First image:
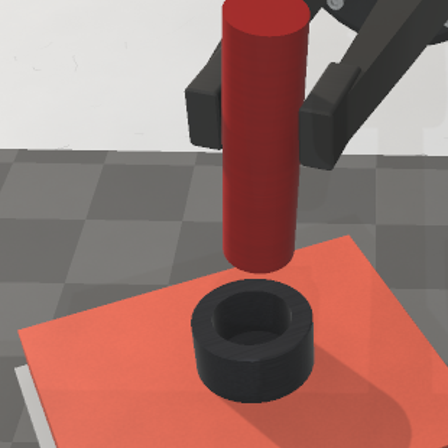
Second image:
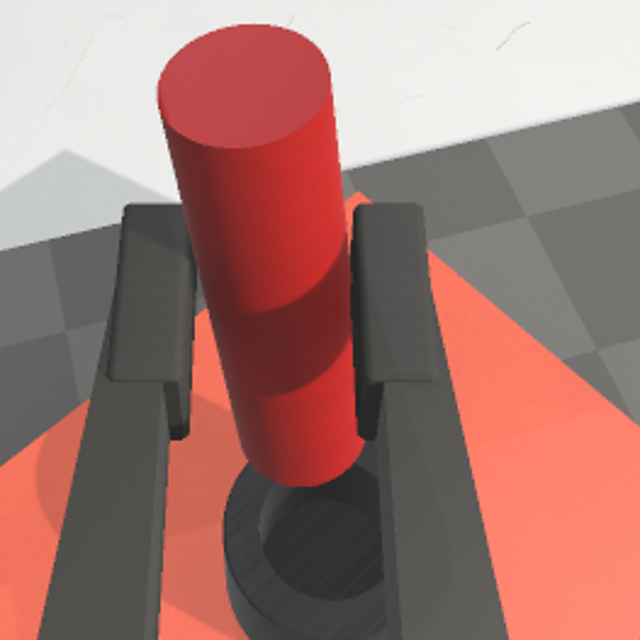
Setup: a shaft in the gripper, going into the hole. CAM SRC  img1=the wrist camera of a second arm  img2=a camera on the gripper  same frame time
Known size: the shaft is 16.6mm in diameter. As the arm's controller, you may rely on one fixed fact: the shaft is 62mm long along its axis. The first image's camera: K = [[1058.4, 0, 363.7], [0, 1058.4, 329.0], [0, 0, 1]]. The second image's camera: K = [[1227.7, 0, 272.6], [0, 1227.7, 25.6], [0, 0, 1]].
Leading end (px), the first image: [258, 248]
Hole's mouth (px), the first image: [252, 317]
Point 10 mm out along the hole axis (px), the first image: [249, 287]
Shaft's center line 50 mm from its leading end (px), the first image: [264, 65]
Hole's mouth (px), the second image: [330, 526]
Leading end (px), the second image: [302, 425]
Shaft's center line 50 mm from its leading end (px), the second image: [257, 167]
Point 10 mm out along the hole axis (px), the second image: [332, 496]
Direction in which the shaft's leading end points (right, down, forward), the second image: [0.11, 0.74, 0.67]
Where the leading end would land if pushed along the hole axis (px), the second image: [299, 508]
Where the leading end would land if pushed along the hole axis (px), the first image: [264, 327]

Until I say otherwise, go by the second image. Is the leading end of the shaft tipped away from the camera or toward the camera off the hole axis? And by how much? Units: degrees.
Toward, 3 degrees

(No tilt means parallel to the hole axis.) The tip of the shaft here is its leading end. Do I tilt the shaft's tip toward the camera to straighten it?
No.

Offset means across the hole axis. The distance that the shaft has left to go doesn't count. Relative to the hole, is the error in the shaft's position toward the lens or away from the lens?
Away from the lens

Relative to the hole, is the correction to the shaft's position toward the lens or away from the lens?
Toward the lens
